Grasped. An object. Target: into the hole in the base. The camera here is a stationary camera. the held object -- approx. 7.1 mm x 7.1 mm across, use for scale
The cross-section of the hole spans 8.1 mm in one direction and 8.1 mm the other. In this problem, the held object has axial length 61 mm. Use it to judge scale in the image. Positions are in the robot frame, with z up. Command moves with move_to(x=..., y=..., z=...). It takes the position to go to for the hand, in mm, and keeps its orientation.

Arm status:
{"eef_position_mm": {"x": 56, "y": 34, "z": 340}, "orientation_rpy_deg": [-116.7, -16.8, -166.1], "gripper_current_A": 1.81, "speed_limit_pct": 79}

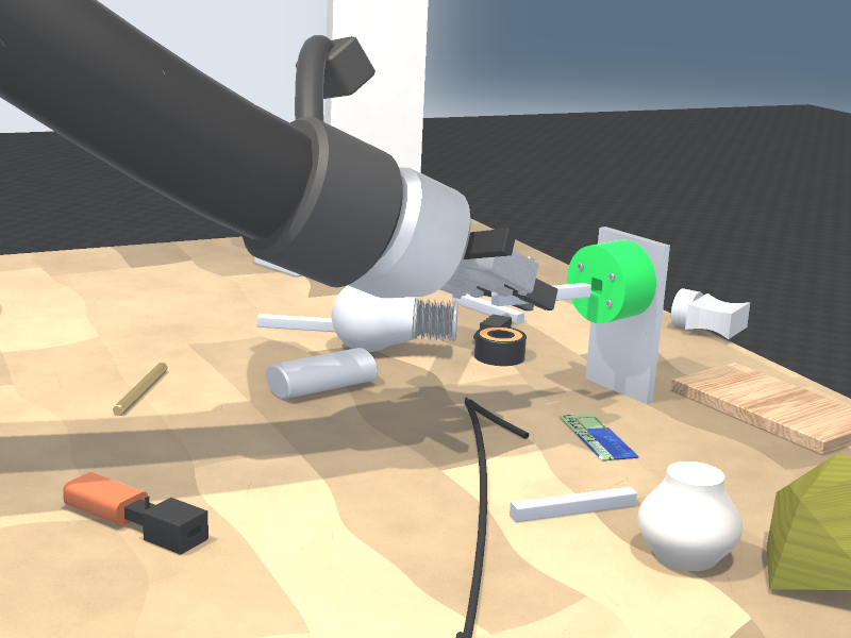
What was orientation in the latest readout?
[-116.7, -16.8, -166.1]

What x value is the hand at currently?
56 mm
